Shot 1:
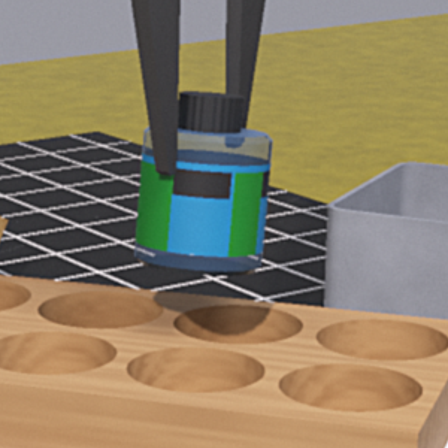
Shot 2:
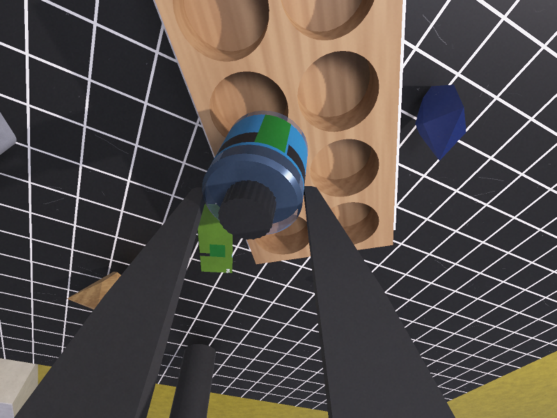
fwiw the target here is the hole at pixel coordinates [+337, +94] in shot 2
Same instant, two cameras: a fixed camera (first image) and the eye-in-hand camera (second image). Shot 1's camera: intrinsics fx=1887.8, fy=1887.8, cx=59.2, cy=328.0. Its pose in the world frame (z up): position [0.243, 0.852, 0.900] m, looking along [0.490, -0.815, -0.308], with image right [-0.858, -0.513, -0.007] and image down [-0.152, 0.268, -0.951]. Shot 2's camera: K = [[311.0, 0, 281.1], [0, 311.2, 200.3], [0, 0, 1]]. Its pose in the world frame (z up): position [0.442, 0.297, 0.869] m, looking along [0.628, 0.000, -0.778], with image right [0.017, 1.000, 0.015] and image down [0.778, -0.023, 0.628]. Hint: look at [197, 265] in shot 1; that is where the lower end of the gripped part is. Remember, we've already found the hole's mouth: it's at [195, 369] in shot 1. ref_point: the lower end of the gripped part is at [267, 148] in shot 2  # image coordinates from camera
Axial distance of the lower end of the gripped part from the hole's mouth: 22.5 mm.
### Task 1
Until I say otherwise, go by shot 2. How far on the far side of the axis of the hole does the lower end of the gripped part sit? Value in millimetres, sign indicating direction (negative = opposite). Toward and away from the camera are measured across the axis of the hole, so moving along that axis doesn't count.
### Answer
13

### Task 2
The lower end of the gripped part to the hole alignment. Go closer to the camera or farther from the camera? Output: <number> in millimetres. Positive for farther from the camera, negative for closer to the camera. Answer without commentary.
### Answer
-13

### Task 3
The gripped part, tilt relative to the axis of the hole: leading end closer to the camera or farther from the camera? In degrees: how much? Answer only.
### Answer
Farther, 2.0°

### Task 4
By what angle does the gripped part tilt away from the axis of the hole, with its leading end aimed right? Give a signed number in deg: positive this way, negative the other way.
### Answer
7.4

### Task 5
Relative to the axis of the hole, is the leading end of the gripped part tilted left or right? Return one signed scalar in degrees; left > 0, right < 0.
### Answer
-7.4
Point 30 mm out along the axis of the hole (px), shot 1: [197, 281]
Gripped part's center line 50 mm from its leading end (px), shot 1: [209, 120]
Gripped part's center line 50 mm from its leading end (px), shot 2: [249, 205]
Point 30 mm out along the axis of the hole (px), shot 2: [347, 117]
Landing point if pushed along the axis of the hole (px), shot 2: [268, 129]
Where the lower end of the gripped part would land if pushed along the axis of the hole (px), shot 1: [196, 327]
